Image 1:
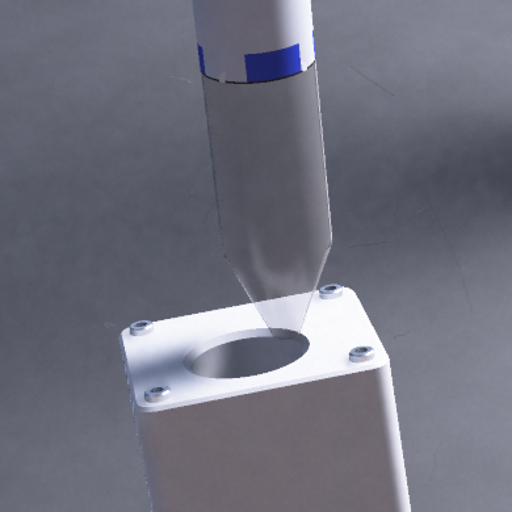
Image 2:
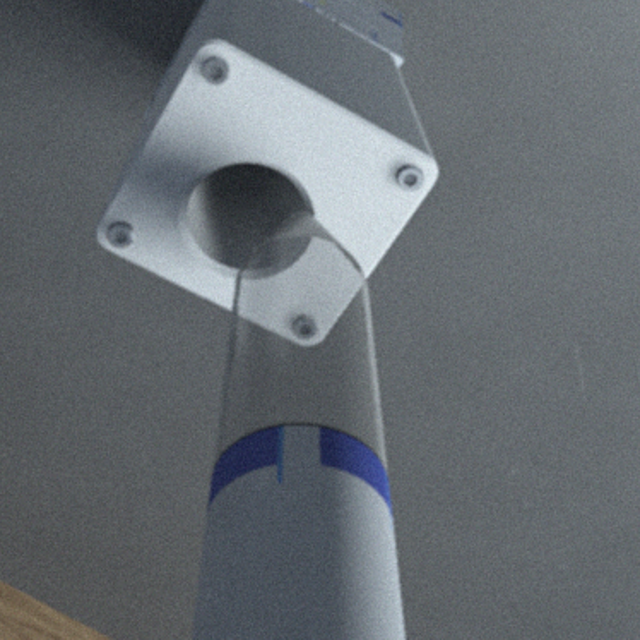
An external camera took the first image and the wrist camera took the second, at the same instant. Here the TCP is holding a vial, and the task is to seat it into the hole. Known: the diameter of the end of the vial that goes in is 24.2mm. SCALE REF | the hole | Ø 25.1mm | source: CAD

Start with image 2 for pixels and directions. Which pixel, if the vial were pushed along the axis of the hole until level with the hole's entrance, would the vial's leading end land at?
(301, 222)

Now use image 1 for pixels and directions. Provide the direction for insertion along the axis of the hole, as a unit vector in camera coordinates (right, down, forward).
[0.14, 0.92, 0.37]

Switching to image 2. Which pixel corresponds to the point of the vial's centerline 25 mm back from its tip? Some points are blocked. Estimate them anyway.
(300, 302)

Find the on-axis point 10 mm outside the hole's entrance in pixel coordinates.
(244, 245)

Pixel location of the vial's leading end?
(301, 223)

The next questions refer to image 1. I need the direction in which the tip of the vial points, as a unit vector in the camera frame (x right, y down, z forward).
[0.08, 0.89, 0.45]

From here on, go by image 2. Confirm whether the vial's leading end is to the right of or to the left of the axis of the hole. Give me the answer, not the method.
Right

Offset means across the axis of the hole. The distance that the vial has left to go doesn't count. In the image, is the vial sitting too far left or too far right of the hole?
Right

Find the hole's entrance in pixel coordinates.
(247, 221)

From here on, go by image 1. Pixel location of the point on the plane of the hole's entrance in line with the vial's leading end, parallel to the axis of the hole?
(286, 335)

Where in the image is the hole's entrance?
(246, 352)

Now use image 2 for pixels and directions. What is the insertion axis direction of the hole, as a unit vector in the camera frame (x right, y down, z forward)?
[0.00, -0.35, 0.94]

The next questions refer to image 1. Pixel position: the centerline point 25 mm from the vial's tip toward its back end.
(275, 231)

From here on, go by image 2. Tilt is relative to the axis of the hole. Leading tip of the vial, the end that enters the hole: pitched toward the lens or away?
Toward the lens

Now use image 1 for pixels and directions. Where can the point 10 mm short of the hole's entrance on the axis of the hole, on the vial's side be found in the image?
(239, 310)

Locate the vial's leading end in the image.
(286, 333)

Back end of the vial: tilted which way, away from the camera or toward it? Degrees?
Toward the camera, 5°

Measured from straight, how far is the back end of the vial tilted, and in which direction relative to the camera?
5°, toward the camera

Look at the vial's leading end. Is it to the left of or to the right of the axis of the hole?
Right
